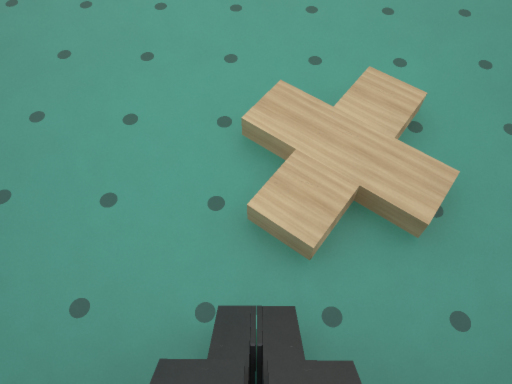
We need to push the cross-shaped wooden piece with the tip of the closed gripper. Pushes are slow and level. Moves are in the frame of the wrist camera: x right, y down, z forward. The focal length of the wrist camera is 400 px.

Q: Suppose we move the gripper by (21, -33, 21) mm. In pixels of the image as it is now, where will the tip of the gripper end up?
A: (311, 219)

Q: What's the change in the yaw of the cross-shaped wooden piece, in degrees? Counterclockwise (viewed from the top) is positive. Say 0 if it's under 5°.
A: 0

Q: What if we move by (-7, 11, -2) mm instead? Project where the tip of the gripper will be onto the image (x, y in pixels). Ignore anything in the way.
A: (235, 362)

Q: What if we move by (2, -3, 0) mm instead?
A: (264, 315)
